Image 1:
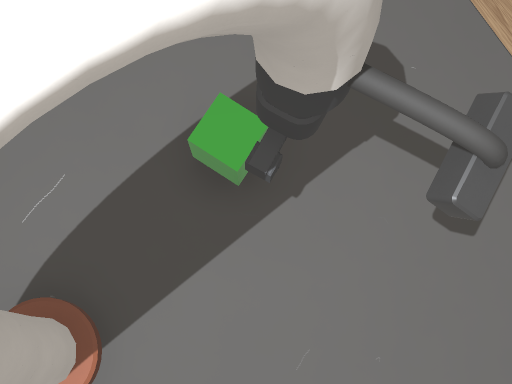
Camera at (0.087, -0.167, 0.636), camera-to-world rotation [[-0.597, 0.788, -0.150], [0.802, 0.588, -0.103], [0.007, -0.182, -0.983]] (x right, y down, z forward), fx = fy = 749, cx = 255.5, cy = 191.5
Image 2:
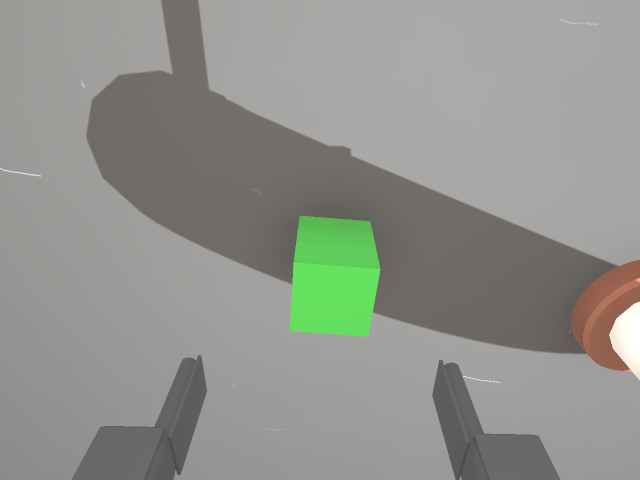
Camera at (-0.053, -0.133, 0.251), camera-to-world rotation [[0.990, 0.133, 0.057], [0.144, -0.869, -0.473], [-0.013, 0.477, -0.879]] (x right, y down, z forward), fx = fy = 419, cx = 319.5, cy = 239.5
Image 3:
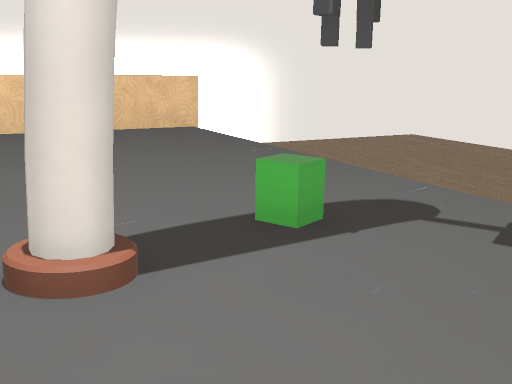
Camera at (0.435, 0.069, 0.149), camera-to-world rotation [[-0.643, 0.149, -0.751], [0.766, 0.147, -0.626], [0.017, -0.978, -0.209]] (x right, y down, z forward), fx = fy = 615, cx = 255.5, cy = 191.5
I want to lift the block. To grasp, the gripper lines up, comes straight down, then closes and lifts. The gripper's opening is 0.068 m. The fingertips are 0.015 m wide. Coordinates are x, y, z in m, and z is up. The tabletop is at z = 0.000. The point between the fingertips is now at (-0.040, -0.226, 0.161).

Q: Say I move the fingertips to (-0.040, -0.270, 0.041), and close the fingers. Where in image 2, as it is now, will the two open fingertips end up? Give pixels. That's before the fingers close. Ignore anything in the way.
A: (254, 273) and (368, 275)

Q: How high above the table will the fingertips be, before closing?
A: 0.041 m

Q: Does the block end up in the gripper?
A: No

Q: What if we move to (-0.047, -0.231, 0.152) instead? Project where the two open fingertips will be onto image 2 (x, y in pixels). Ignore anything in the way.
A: (190, 358) and (403, 363)

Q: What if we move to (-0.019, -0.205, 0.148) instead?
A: (288, 298) and (514, 302)

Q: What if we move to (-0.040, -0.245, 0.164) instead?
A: (201, 422) and (419, 427)

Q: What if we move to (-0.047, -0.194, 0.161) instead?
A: (181, 280) and (445, 285)
